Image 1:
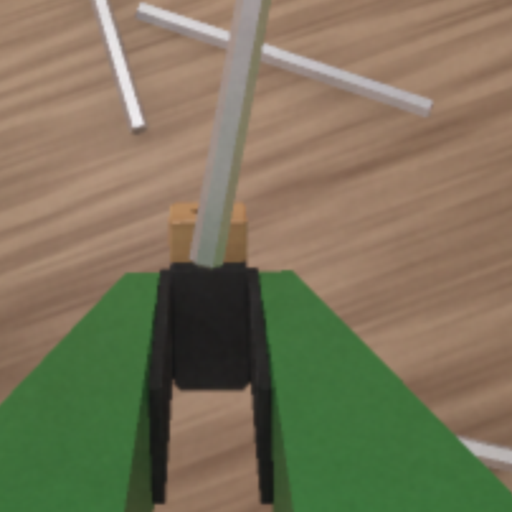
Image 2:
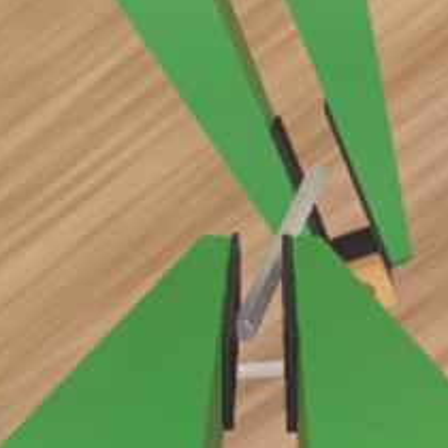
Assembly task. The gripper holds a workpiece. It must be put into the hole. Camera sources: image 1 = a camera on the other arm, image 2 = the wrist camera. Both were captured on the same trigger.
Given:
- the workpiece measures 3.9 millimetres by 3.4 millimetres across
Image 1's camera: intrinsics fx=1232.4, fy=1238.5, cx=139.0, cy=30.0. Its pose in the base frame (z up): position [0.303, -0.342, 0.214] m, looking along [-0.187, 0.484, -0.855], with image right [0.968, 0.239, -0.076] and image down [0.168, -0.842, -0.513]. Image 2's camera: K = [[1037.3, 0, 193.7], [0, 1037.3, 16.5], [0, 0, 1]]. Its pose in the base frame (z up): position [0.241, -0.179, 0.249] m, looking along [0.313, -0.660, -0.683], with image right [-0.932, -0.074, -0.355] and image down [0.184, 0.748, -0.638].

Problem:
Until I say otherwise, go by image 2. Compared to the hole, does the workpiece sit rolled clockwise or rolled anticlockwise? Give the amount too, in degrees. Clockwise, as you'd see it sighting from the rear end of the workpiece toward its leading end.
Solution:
Hard to tell from this view: somewhere between 22 degrees clockwise and 6 degrees anticlockwise. I'd look again from closer, or from another side.

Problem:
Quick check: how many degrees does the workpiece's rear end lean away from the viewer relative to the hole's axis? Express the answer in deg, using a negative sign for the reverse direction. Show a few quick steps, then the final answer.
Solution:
Leading end at (317, 173)
50 mm back along its center line: (260, 295)
If it were straight, that would be at (319, 275)
The difference has a component of 20.1 px away from the viewer
At about 6.15 px/mm, that's 20.1 / 6.15 = 3.3 mm
Its rear end leans asin(3.3 / 50) = 4° that way, so its leading end points toward the viewer
So: 4

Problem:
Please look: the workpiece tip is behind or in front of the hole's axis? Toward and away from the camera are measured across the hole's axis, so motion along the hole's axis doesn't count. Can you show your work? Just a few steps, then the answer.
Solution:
Image 2: leading end at (317, 173), hole at (365, 293)
Image 1: leading end at (205, 263), hole at (207, 210)
Let g be the gap along the axis, d the offset away from image 2's camera, and s the offset to the right in image 2
s ≈ -7.6 mm
In image 2 it looks -23.8 mm out along the axis: 0.41 g + 0.91 d + 0.04 s = -23.8
In image 1 it looks -6.0 mm out along the axis: 0.97 g + 0.24 d + 0.07 s = -6.0
Solving: g = 0.8 mm, d = -26.2 mm
So: In front

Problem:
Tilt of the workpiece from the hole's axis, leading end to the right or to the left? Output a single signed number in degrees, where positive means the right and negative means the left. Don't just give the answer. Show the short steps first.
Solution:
Leading end at (317, 173)
50 mm back along its center line: (260, 295)
If it were straight, that would be at (319, 275)
The difference has a component of 61.4 px to the left
At about 6.5 px/mm, that's 61.4 / 6.5 = 9.4 mm
Its rear end leans asin(9.4 / 50) = 11° that way, so its leading end points to the right
So: 11

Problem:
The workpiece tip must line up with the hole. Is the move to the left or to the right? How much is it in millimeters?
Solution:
7.6 mm right

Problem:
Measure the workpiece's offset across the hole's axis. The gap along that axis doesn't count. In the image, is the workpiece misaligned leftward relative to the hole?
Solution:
Yes
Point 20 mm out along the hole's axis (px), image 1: (203, 65)
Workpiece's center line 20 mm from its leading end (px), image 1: (236, 93)
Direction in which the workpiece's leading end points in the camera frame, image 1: [-0.17, 0.98, 0.11]
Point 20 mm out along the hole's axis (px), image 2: (370, 338)
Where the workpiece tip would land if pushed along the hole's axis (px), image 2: (317, 172)
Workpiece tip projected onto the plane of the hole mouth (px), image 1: (205, 271)

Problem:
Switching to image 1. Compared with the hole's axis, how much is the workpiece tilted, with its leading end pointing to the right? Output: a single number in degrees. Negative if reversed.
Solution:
-12

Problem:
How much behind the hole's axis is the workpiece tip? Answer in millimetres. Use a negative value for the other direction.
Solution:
-27.3

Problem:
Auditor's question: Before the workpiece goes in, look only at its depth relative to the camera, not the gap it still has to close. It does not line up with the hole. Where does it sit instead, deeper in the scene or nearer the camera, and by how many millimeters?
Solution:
Nearer the camera, 27.3 mm
